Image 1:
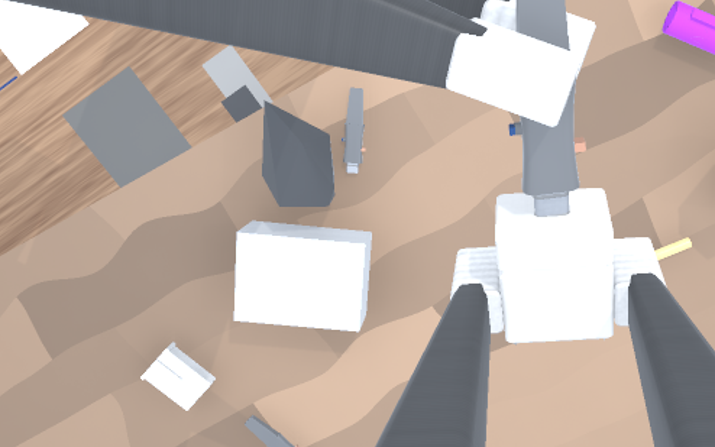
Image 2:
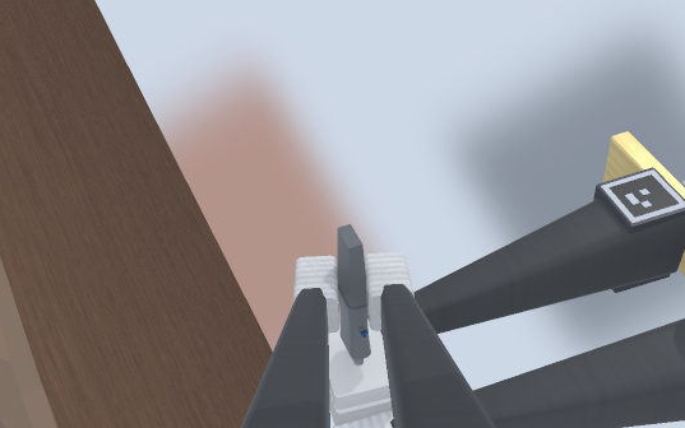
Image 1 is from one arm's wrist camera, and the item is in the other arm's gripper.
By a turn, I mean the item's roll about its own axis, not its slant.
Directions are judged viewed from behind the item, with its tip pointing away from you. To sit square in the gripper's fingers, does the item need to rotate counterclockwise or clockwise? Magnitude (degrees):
Clockwise, 20 degrees

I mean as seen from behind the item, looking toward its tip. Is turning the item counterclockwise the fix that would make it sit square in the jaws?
No
